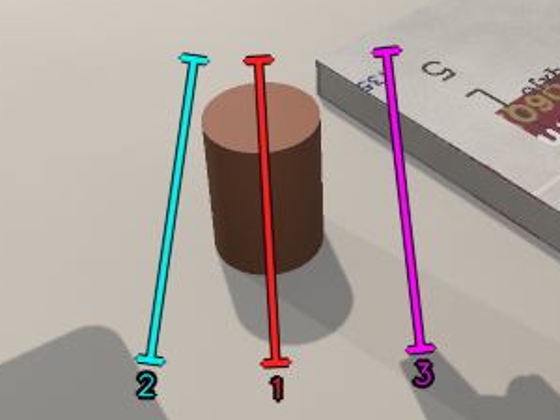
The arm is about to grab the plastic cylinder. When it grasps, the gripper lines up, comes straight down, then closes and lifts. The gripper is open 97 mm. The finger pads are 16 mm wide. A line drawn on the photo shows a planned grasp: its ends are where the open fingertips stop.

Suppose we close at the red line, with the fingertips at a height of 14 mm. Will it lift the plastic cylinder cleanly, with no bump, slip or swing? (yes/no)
yes
